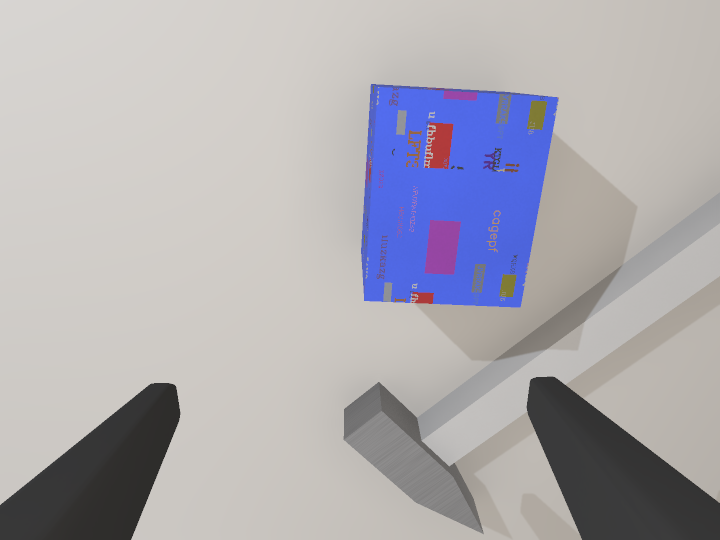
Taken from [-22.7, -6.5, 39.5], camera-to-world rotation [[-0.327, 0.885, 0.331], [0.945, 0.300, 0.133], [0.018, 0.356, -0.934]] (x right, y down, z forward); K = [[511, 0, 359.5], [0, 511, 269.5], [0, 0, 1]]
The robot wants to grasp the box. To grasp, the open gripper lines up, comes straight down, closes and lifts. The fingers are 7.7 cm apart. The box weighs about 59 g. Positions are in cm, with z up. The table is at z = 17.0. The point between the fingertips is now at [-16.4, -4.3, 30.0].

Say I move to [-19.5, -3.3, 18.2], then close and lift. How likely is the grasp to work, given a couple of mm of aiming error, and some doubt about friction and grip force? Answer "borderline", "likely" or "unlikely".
unlikely

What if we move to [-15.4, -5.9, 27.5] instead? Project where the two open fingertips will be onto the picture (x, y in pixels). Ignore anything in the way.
[136, 358] and [424, 354]

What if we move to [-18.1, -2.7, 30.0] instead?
[269, 355] and [629, 349]

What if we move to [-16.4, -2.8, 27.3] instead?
[263, 356] and [545, 352]

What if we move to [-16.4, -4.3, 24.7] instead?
[230, 301] and [474, 297]

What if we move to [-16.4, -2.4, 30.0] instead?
[260, 422] and [601, 416]

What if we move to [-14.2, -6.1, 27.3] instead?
[126, 387] and [403, 382]

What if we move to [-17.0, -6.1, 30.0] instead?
[99, 356] and [463, 350]
